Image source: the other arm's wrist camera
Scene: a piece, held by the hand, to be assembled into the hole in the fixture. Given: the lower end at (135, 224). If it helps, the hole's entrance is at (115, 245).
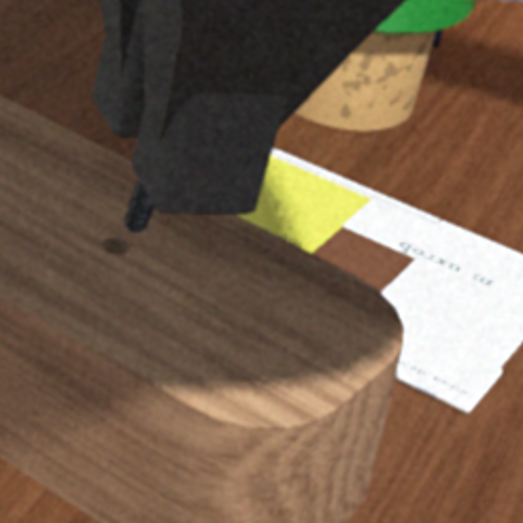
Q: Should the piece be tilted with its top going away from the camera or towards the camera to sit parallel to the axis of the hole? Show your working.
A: If it were straight, the piece would be seen about 57° from end-on
It's seen about 39° from end-on
Its top leans 57 - 39 = 18° towards the camera, so its lower end points away from the camera
Answer: Away
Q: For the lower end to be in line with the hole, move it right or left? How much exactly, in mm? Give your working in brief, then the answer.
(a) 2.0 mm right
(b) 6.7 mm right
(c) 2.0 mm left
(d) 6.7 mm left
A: Lower end at (135, 224), hole at (115, 245)
Gap along the axis ≈ 2.2 mm
Pushed straight in, it lands at (133, 239)
Its miss has a component of 16.3 px right
Scale that way ≈ 8.26 px/mm
Offset = 16.3 / 8.26 = 2.0 mm
Answer: c
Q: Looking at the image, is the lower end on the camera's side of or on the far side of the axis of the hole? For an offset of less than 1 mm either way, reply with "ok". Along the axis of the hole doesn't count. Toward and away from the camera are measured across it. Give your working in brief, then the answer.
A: Lower end at (135, 224), hole at (115, 245)
Gap along the axis ≈ 2.2 mm
Pushed straight in, it lands at (133, 239)
Its miss has a component of 9.1 px away from the camera
Scale that way ≈ 4.59 px/mm
Offset = 9.1 / 4.59 = 2.0 mm
Answer: Far side
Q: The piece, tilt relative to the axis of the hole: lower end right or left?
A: Left
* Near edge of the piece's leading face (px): (133, 233)
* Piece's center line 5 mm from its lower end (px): (143, 198)
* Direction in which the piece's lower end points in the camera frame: [-0.17, 0.65, 0.74]
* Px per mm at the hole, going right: 8.3
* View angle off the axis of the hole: 56 deg
